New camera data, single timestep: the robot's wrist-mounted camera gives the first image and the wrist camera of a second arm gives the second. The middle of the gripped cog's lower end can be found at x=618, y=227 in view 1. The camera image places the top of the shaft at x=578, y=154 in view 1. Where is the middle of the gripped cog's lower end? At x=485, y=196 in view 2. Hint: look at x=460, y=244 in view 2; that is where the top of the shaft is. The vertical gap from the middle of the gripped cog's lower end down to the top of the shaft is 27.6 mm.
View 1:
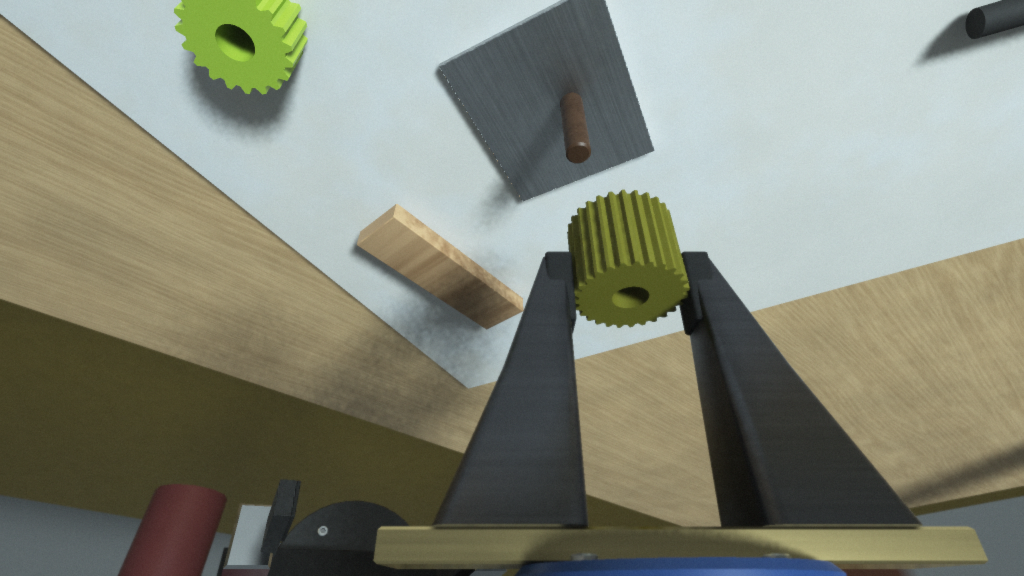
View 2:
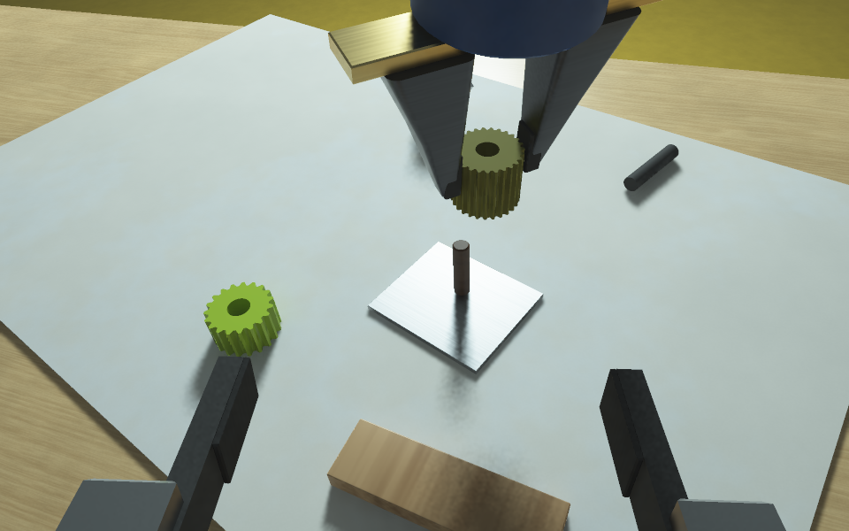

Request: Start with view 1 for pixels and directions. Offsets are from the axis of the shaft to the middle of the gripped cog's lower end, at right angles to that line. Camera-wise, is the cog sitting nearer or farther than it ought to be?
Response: farther

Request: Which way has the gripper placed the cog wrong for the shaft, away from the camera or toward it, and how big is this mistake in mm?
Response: Away from the camera, 7 mm.

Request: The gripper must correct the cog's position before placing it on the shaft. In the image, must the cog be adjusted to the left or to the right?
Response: To the left

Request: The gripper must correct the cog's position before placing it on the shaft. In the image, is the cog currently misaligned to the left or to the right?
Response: To the right

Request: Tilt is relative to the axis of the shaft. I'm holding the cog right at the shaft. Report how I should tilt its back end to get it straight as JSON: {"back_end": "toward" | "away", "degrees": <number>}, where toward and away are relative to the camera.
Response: {"back_end": "toward", "degrees": 3.3}

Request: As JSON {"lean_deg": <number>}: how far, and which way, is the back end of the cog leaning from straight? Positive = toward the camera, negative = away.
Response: {"lean_deg": -3.3}
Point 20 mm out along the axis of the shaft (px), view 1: x=584, y=196
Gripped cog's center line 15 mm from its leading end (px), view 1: x=625, y=269
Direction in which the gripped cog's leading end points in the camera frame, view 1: [0.00, -0.80, 0.59]
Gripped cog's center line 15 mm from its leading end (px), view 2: x=486, y=167
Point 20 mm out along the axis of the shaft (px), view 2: x=460, y=210
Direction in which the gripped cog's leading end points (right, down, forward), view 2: [0.04, 0.67, 0.74]
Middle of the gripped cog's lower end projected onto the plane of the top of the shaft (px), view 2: x=484, y=244
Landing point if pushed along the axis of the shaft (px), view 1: x=606, y=167
